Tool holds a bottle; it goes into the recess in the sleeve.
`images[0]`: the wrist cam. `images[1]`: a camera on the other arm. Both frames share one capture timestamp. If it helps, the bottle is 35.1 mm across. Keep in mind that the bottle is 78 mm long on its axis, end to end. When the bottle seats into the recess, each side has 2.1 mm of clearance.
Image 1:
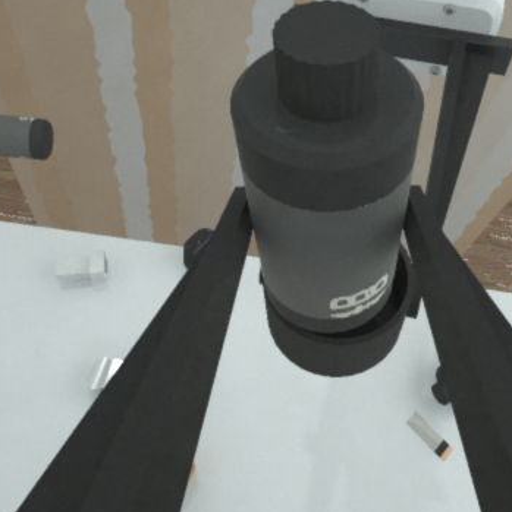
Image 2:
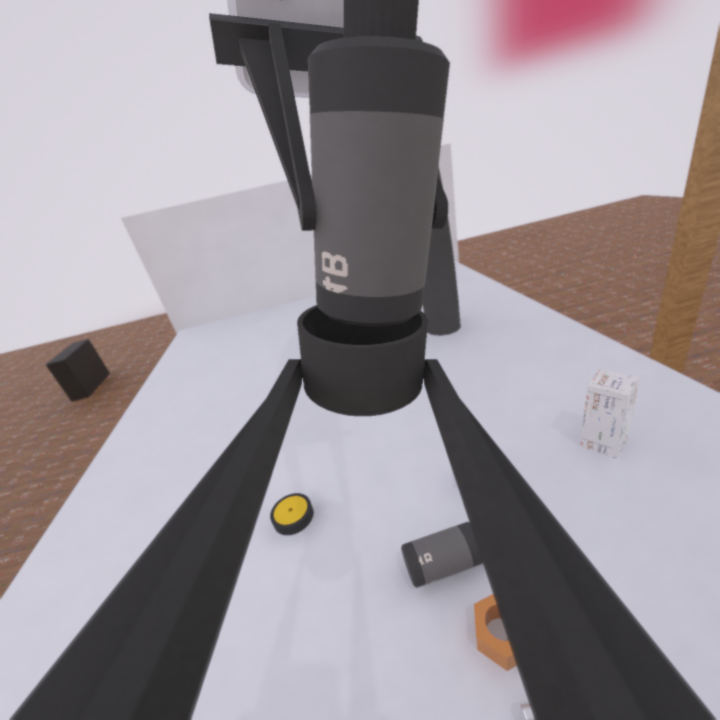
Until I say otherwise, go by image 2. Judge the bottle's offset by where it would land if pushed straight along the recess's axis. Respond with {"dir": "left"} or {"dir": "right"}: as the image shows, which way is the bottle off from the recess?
{"dir": "right"}
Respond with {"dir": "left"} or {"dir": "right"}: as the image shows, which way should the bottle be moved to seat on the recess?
{"dir": "left"}
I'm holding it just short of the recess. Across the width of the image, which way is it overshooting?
To the right.
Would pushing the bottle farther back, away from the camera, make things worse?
Yes
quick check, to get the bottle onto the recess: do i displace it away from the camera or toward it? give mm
toward the camera, 3.2 mm
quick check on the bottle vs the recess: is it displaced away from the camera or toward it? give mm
away from the camera, 3.2 mm
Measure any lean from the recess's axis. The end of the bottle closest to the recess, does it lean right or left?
It leans left.
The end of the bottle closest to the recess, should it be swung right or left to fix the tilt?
It should be swung right.
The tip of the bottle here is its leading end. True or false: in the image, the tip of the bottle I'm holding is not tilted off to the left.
False
